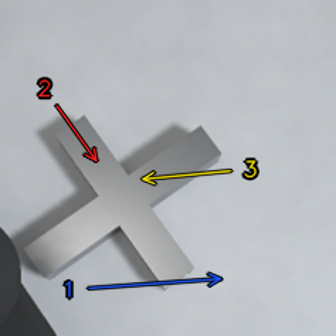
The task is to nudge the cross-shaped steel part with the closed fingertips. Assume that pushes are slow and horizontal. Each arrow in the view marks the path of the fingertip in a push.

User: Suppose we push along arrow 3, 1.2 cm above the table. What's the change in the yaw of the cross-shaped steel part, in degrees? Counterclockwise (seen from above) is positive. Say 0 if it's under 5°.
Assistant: 24
